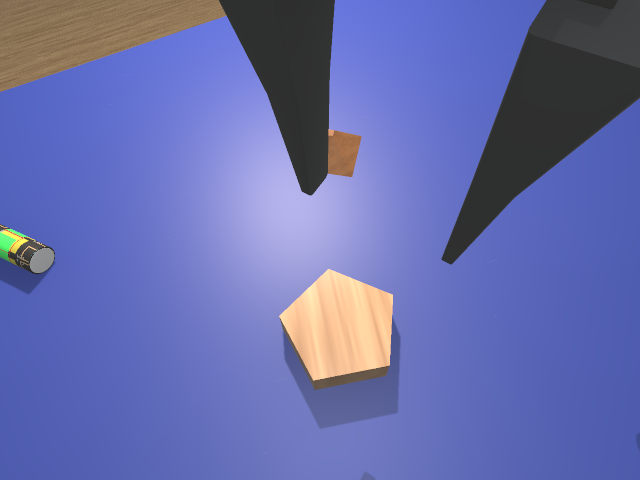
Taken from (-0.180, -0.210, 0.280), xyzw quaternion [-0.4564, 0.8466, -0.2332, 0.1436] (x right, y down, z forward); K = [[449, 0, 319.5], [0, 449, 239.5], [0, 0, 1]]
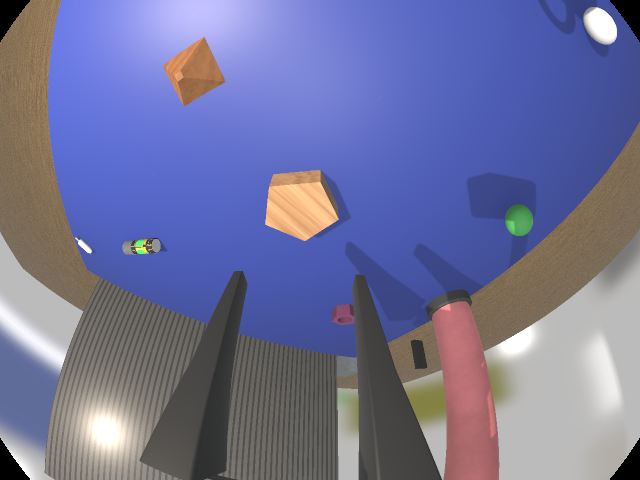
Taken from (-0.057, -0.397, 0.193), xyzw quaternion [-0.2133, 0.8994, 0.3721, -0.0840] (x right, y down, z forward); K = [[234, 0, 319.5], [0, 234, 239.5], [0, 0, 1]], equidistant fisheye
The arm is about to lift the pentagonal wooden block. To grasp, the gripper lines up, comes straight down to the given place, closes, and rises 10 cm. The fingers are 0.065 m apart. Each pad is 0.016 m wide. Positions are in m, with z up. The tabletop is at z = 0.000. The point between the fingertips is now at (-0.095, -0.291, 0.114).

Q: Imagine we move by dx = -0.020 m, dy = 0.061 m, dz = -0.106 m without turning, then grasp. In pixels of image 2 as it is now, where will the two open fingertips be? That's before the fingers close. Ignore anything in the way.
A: (272, 233) and (331, 234)

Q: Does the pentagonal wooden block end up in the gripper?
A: No
